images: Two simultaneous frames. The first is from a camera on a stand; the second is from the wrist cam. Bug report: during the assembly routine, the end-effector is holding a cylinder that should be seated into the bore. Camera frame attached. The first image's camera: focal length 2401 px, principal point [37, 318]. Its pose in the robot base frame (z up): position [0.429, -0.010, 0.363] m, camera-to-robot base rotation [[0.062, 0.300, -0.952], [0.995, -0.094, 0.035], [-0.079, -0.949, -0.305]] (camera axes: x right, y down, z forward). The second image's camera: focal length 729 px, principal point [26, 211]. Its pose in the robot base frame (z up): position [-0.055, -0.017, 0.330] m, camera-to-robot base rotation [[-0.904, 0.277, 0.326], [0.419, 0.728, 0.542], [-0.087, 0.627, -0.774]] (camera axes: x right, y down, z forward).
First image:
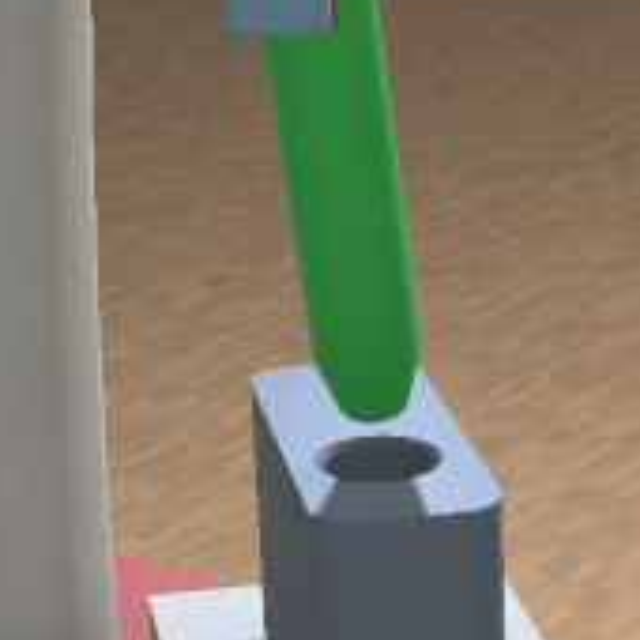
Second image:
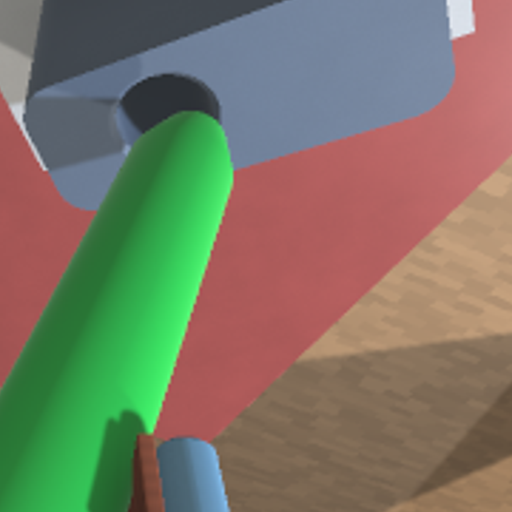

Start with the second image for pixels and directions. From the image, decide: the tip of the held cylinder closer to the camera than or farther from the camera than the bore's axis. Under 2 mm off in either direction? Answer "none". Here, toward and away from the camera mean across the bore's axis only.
none
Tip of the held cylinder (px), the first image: [373, 401]
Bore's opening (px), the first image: [378, 458]
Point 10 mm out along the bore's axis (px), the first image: [376, 413]
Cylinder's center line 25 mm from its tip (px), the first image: [359, 303]
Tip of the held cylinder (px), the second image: [192, 139]
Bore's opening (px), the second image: [164, 120]
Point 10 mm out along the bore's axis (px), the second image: [167, 144]
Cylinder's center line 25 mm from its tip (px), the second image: [166, 201]
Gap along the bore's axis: 10.5 mm
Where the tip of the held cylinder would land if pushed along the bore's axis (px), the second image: [188, 115]
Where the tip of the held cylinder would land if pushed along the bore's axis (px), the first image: [375, 448]
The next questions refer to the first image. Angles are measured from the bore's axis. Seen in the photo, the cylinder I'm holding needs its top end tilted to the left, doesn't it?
No
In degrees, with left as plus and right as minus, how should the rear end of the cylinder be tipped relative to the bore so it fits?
-5°
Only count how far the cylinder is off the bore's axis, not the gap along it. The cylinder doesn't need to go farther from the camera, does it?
No, it doesn't.
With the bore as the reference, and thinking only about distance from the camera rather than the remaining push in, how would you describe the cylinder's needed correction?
Closer to the camera
